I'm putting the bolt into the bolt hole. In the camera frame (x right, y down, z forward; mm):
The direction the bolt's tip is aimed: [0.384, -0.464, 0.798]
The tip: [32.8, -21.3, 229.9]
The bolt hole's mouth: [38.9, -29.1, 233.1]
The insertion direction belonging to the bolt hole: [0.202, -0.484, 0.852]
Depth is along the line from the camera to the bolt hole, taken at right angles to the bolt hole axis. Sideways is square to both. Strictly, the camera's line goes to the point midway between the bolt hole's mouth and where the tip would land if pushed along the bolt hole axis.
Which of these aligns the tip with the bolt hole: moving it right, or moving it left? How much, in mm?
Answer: Right, 4.1 mm

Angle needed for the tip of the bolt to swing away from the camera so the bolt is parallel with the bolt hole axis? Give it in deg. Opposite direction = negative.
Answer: 1

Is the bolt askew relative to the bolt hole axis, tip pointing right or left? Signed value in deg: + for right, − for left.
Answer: 11

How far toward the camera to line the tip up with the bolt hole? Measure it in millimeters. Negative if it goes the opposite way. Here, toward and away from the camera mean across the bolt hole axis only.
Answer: 5.5
